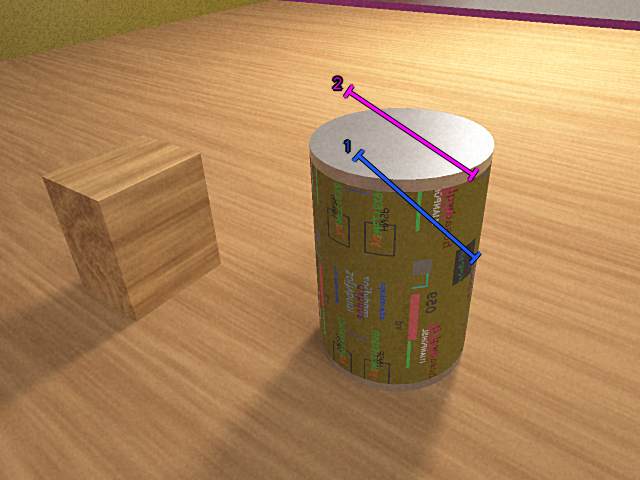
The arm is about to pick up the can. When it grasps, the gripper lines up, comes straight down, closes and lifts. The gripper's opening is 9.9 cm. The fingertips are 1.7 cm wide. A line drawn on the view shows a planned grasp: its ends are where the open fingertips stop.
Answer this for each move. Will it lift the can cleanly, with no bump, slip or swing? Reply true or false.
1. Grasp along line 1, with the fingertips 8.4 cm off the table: true
